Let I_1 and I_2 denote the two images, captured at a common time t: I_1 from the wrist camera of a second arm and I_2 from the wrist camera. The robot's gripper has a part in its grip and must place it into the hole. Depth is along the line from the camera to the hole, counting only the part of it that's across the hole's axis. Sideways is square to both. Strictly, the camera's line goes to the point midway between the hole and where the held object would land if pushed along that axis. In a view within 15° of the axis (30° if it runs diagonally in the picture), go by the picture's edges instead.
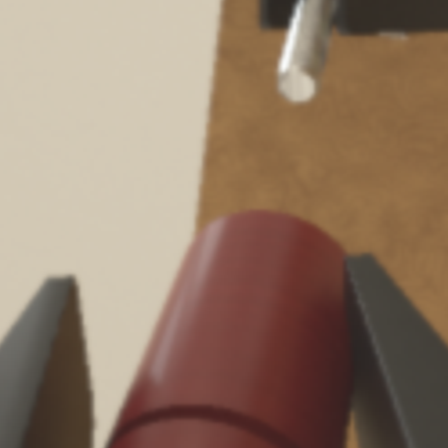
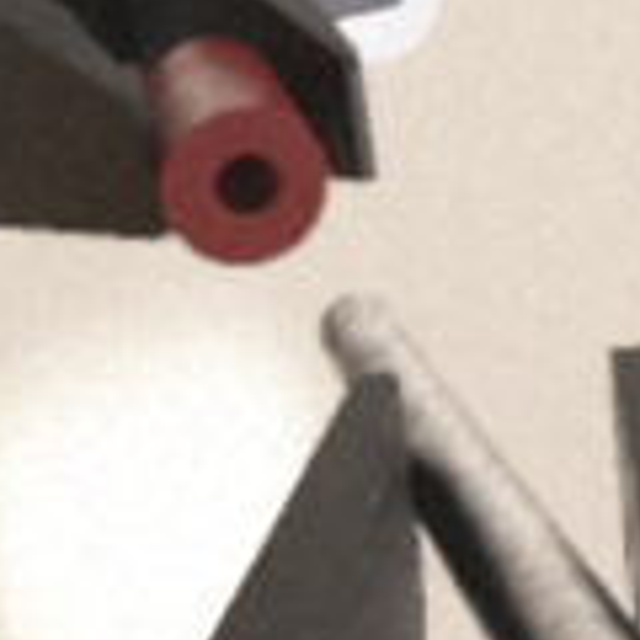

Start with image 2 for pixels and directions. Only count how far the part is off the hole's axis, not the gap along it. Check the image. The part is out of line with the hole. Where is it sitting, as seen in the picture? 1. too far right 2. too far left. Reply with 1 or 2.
1

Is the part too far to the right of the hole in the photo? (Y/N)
Y

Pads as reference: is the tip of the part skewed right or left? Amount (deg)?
left, 15.3°

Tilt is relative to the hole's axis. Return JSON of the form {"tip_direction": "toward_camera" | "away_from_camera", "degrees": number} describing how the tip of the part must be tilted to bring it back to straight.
{"tip_direction": "toward_camera", "degrees": 4.8}

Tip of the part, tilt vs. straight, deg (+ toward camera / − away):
-4.8°
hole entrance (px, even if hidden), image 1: [269, 292]
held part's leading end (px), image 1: [298, 87]
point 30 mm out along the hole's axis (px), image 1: [308, 144]
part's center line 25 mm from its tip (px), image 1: [317, 8]
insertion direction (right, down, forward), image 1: [-0.22, 0.33, -0.92]
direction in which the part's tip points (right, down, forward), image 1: [-0.21, 0.41, -0.89]
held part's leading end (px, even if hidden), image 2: [354, 327]
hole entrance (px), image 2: [246, 187]
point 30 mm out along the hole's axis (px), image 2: [287, 280]
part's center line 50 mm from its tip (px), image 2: [546, 616]
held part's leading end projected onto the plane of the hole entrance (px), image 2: [275, 175]
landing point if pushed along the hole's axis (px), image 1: [235, 284]
